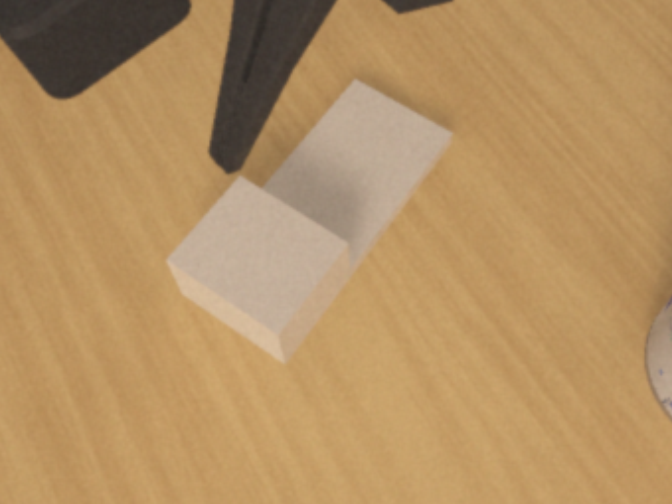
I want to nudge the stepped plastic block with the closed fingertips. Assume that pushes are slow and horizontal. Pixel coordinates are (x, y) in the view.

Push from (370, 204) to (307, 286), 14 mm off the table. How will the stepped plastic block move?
It slides, and turns clockwise by about 20° (seen from above).

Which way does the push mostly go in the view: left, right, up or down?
down
